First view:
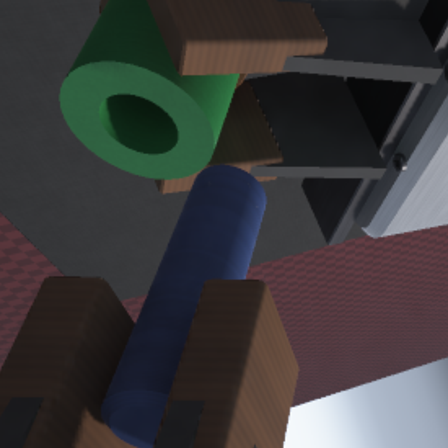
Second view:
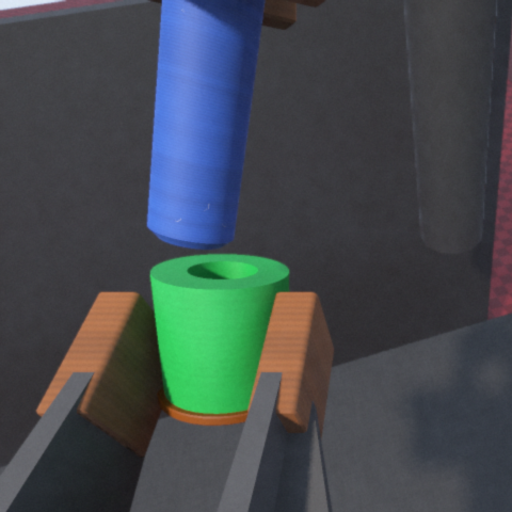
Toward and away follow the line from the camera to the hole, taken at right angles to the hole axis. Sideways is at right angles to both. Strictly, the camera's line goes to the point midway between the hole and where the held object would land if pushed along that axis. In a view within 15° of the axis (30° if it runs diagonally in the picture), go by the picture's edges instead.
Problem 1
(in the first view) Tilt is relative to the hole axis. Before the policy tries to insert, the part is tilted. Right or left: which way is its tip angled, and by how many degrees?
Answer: Right, 2 degrees
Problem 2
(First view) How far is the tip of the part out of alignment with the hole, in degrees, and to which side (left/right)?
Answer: 2 degrees, right
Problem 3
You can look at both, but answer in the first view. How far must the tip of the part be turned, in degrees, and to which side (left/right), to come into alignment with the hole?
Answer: 2 degrees, left
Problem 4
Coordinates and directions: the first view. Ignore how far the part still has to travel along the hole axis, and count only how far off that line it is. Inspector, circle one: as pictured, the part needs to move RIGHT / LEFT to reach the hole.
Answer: Left
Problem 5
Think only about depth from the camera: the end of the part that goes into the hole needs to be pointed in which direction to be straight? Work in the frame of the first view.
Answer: Toward the camera
